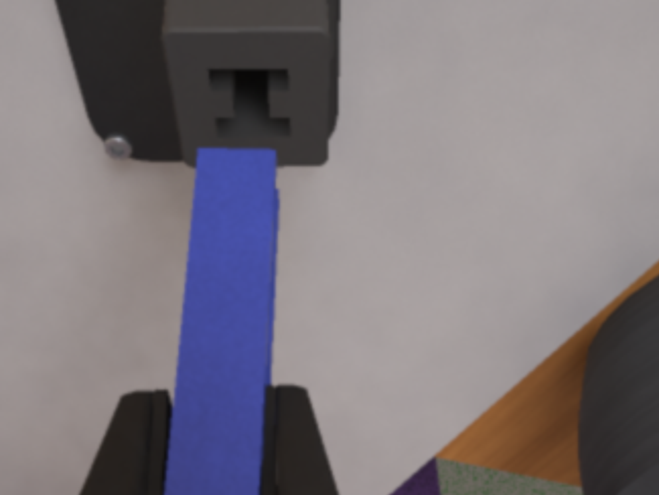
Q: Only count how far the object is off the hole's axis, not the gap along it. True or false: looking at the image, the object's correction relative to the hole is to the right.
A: True

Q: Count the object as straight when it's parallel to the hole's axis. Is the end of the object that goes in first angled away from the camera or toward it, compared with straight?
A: toward

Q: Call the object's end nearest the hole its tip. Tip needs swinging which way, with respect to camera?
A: Away from the camera.

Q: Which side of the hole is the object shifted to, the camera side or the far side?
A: The far side, 4 mm.

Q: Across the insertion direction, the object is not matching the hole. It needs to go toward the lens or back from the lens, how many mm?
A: Toward the lens, 4 mm.

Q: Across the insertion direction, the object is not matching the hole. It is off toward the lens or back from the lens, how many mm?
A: Back from the lens, 4 mm.

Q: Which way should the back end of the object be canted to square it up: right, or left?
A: It should be canted right.

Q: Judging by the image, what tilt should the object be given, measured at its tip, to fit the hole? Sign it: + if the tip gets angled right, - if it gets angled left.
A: -2.3°

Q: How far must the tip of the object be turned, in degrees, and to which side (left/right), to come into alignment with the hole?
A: 2.3 degrees, left
